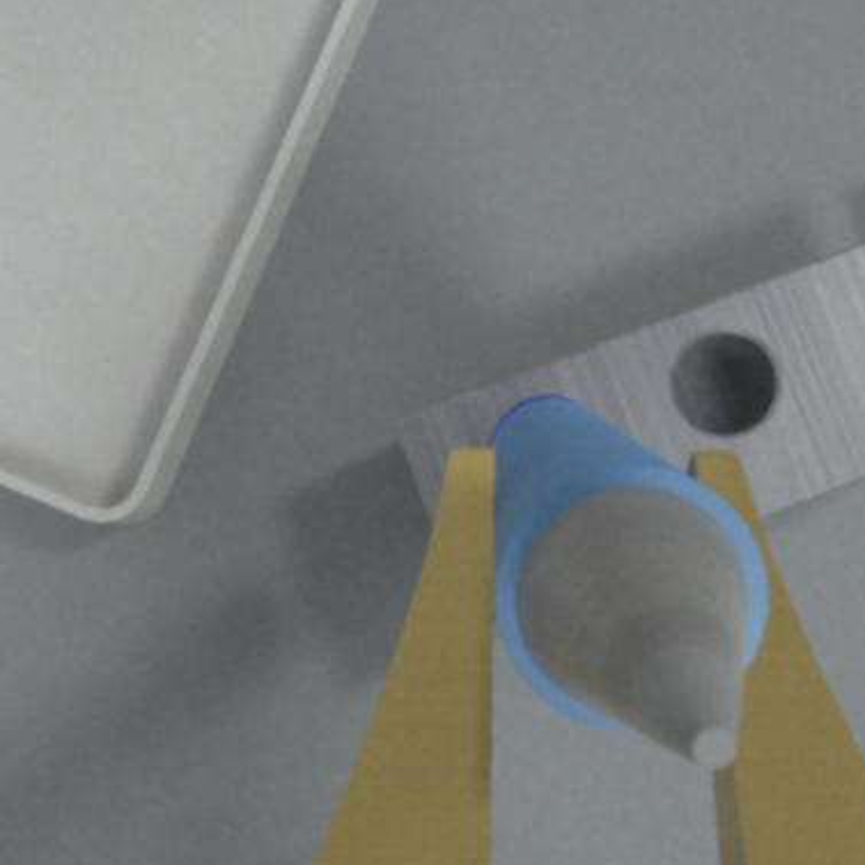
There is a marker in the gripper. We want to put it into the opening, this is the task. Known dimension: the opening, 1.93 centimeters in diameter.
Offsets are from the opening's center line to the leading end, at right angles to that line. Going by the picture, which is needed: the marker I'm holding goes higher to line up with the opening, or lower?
higher
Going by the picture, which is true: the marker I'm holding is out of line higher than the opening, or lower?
lower
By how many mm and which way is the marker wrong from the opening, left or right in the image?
35 mm left
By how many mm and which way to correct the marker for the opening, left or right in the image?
35 mm right
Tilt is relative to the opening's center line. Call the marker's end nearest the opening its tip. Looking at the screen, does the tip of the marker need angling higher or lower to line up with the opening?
Lower
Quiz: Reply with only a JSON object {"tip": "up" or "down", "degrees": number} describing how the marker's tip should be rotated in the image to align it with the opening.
{"tip": "down", "degrees": 11}
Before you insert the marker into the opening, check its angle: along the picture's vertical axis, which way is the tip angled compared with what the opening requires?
Up
